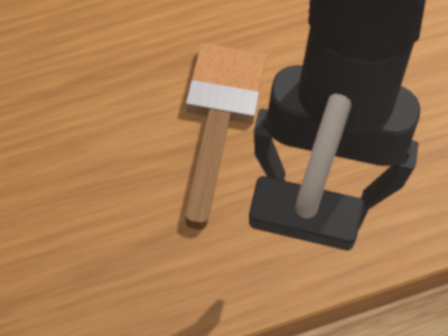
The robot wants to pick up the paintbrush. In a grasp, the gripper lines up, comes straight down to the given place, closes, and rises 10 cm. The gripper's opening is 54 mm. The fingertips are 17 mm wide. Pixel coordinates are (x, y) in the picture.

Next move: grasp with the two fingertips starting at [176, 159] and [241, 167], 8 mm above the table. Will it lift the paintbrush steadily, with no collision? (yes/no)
yes
